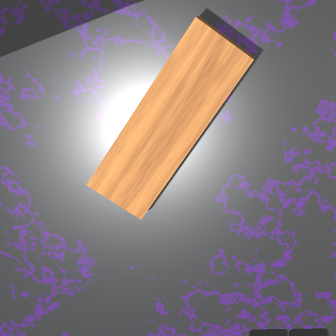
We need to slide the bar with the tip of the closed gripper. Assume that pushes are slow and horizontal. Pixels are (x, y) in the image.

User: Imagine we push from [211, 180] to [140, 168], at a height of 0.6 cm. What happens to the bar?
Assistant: It slides, and turns clockwise by about 20° (seen from above).

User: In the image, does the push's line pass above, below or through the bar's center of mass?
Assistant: Below it

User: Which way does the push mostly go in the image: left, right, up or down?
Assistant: left
